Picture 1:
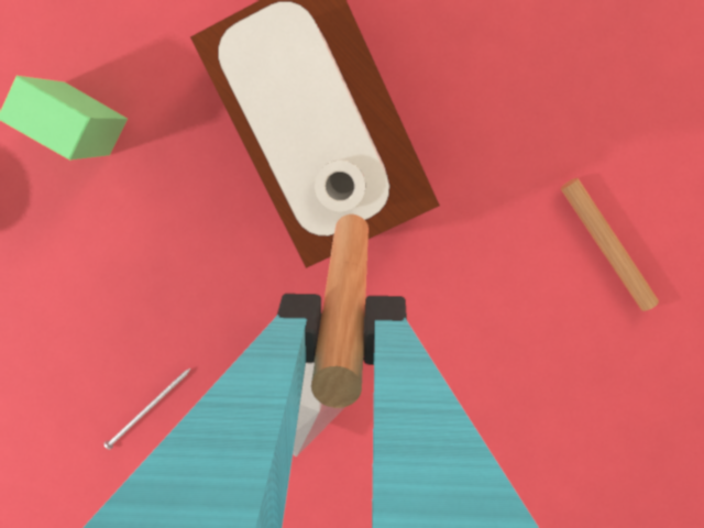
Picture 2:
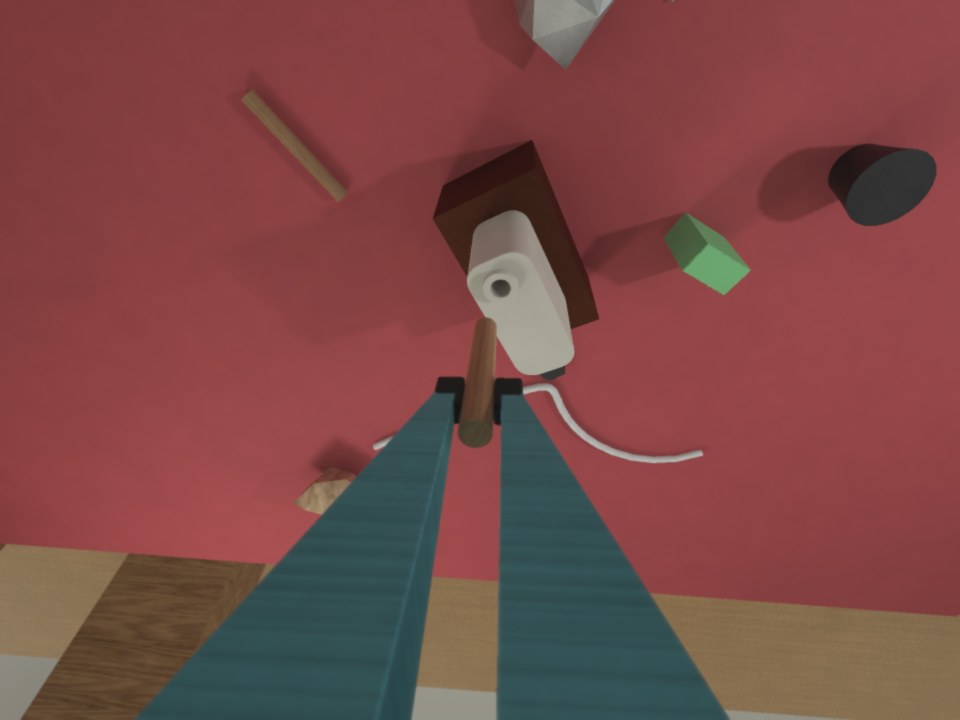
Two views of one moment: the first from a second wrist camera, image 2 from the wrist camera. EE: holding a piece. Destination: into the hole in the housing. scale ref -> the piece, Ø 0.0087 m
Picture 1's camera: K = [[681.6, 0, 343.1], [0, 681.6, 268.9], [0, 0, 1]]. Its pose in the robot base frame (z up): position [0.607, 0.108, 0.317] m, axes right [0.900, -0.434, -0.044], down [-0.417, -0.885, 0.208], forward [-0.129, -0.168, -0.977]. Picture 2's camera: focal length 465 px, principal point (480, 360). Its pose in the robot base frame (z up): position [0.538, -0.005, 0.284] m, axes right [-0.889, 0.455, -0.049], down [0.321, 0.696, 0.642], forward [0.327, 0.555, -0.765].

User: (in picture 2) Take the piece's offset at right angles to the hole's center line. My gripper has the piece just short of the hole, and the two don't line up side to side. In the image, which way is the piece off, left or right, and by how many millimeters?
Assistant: Left, 5.4 mm
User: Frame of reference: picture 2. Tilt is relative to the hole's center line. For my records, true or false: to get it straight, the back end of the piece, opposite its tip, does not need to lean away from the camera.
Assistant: False
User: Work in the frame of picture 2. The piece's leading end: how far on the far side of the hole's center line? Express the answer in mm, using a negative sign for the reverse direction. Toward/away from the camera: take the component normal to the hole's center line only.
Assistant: -7.4
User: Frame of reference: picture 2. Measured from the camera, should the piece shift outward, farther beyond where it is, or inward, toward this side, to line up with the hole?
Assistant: Outward
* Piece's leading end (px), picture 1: (351, 229)
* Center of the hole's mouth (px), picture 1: (339, 186)
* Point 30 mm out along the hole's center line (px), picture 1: (334, 196)
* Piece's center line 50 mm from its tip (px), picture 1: (342, 328)
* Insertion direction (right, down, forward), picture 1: [0.04, -0.21, 0.98]
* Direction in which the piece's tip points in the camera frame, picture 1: [0.05, -0.44, 0.90]
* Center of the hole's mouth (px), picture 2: (500, 288)
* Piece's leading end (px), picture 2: (485, 327)
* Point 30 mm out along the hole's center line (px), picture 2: (499, 327)
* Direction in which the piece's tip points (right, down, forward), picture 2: [0.05, -0.44, 0.90]
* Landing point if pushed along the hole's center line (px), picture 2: (489, 274)
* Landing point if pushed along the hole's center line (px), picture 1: (355, 210)
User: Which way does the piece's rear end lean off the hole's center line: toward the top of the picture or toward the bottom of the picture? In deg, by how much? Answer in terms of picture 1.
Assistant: Down, 14°
